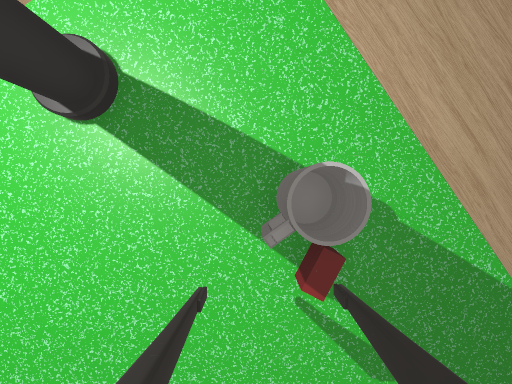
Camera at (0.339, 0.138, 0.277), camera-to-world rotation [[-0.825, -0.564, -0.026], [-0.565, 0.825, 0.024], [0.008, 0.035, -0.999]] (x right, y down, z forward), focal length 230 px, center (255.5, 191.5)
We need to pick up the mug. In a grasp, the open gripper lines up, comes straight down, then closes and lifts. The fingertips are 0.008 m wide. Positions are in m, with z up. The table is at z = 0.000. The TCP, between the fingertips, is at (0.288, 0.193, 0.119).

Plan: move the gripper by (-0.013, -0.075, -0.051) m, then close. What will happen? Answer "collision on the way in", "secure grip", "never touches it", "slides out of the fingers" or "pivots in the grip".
secure grip

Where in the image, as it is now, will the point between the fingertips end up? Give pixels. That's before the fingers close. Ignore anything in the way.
(325, 205)

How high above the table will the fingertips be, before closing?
0.068 m

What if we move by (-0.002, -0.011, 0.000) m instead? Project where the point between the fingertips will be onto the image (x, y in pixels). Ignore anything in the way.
(281, 278)

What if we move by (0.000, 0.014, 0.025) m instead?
(260, 328)
